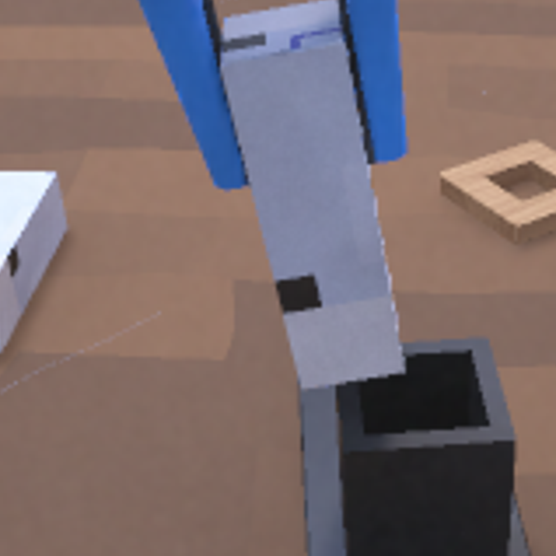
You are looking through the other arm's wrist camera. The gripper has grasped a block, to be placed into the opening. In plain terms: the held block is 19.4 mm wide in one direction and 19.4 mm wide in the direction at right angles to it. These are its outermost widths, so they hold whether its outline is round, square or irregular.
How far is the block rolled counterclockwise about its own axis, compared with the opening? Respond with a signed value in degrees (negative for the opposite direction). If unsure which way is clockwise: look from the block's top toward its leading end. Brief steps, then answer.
Across its leading end, its midline runs from (300, 359) to (400, 342)
Matched to the opening, that would run from (301, 359) to (400, 341)
So it's rolled about 1° clockwise
=> -1
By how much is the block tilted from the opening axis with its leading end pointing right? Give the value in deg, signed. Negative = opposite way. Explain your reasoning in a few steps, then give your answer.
Leading end at (350, 350)
50 mm back along its center line: (299, 114)
If it were straight, that would be at (341, 111)
The difference has a component of 41.6 px left
At about 6.02 px/mm, that's 41.6 / 6.02 = 6.9 mm
Its top leans asin(6.9 / 50) = 8° that way, so its leading end points right
=> 8
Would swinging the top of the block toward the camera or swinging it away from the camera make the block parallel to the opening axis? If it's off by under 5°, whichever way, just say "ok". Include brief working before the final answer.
If it were straight, the block would be seen about 53° from end-on
It's seen about 53° from end-on
Its top leans 53 - 53 = 0°
=> ok
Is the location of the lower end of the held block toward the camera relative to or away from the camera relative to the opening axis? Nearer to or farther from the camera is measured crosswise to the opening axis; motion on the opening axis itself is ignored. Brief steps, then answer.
Leading end at (350, 350), opening at (420, 391)
Gap along the axis ≈ 5.4 mm
Pushed straight in, it lands at (351, 372)
Its miss has a component of 19.3 px away from the camera
Scale that way ≈ 3.27 px/mm
Offset = 19.3 / 3.27 = 5.9 mm
=> away
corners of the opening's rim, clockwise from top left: (354, 358), (471, 350), (490, 426), (364, 435)
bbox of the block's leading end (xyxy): [299, 313, 405, 391]
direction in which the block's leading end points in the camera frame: [0.16, 0.80, 0.58]
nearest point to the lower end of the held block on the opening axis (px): (420, 368)
